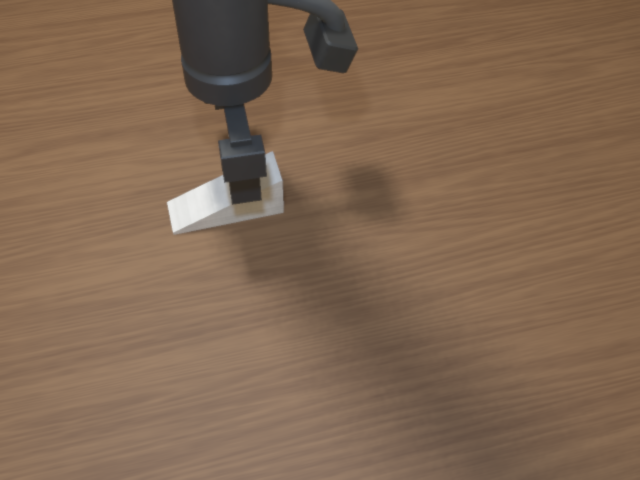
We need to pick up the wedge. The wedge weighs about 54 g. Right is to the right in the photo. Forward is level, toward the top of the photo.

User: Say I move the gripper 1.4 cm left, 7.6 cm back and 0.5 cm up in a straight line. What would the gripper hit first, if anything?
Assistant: Nothing
